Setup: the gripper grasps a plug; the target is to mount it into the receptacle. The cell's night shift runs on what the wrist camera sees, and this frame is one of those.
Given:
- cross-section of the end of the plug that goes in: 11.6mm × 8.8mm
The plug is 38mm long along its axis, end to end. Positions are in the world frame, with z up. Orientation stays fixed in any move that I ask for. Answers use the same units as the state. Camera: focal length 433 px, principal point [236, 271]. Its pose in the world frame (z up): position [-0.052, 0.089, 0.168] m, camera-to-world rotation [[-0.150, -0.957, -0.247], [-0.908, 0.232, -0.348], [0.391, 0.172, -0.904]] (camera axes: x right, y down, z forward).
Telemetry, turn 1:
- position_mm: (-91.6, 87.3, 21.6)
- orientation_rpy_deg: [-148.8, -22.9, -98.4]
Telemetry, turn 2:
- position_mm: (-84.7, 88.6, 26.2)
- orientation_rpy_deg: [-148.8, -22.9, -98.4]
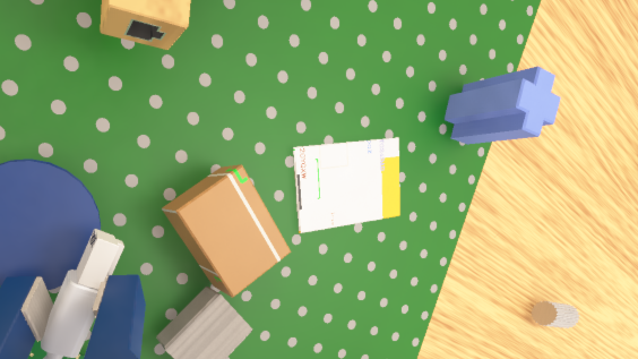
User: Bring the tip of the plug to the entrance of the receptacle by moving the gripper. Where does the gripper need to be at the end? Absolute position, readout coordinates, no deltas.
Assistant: (-29.5, 66.9, 29.2)
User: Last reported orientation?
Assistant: [-148.8, -22.9, -98.4]
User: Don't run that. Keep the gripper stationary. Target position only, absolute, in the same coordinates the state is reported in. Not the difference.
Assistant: (-84.7, 88.6, 26.2)
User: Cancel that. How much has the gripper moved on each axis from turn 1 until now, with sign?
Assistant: (6.9, 1.3, 4.6)
